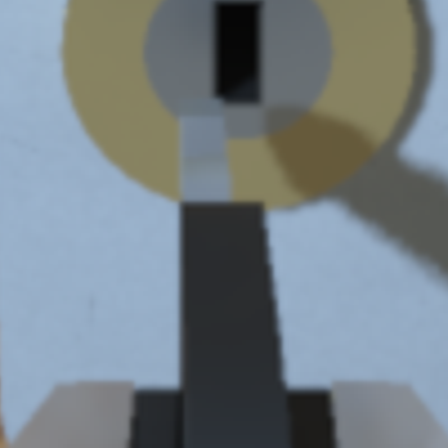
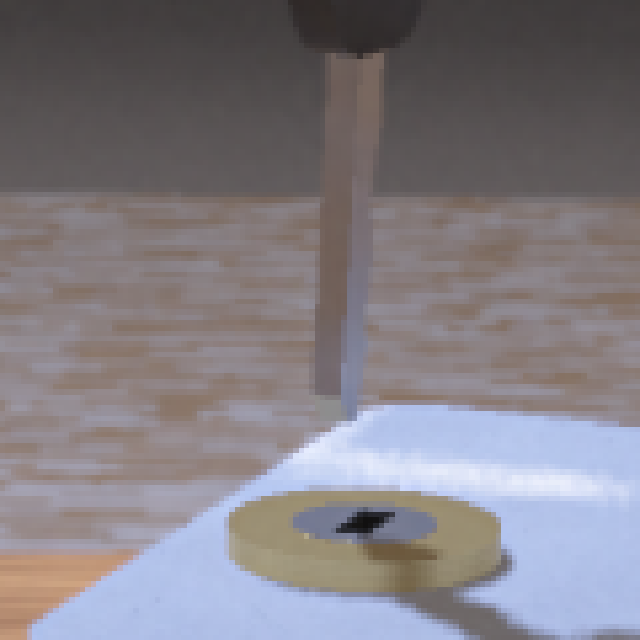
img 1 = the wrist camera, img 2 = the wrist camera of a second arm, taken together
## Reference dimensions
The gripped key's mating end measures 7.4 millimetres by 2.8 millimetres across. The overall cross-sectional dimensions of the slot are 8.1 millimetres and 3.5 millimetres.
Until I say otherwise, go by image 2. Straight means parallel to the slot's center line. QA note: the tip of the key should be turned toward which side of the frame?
Right
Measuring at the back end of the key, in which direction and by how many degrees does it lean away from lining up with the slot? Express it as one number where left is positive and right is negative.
-2°
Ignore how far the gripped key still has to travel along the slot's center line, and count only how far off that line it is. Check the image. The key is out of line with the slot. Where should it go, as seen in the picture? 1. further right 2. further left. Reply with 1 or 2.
1
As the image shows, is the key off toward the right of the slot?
No
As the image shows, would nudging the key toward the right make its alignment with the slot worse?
No
